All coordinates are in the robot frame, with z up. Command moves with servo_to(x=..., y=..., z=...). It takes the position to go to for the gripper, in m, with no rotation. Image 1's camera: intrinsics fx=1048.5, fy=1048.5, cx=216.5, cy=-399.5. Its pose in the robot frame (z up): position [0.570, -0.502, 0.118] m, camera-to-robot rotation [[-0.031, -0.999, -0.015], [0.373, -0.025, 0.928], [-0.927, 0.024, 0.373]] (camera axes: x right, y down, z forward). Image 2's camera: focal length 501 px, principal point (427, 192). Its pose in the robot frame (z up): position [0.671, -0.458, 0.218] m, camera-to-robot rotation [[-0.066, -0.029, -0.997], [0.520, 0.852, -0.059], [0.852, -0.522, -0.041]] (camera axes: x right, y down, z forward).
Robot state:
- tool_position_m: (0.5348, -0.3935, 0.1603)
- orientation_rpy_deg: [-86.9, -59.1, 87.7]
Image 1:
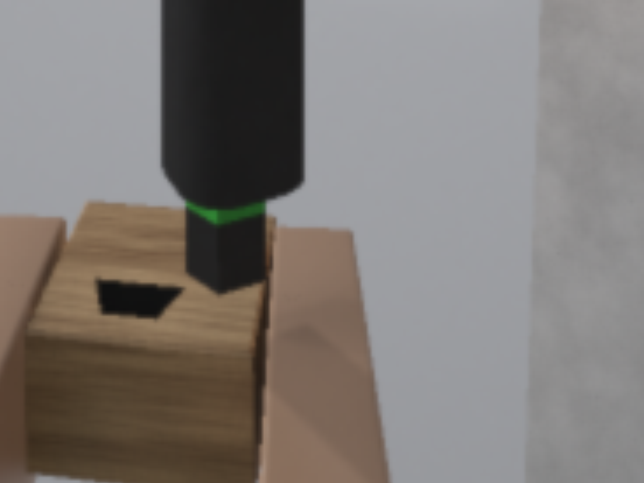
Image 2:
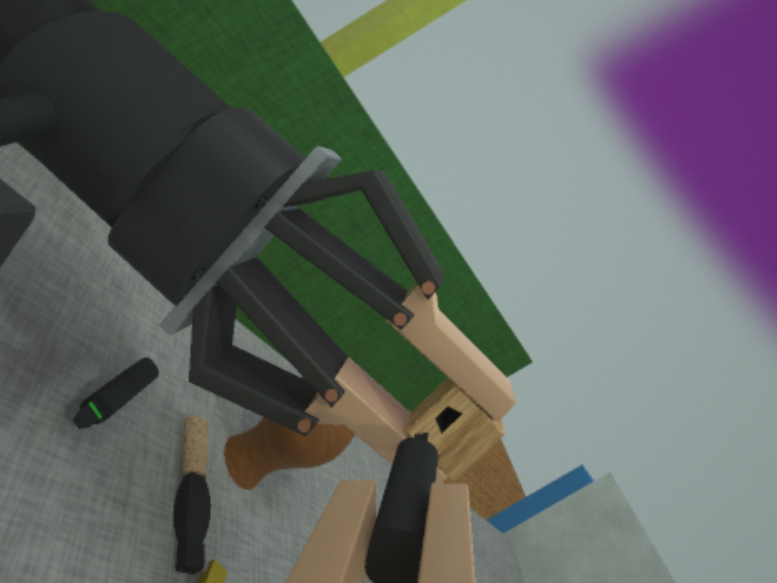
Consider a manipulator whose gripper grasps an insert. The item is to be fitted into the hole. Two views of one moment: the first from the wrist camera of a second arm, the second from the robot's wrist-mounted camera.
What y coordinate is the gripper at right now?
-0.3935 m

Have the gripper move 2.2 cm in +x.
servo_to(x=0.5568, y=-0.3935, z=0.1603)
